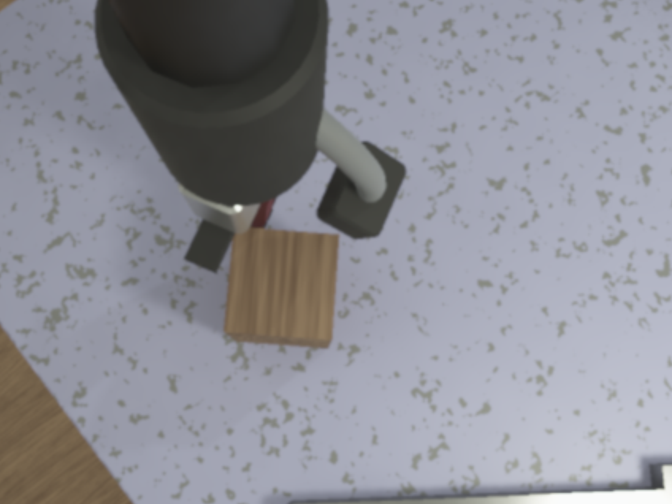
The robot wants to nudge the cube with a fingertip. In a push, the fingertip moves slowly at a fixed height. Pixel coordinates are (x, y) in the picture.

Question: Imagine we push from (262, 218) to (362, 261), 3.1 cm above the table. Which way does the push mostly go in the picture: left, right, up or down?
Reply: right

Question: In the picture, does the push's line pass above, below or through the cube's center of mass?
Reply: Above it

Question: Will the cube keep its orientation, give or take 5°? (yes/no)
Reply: no
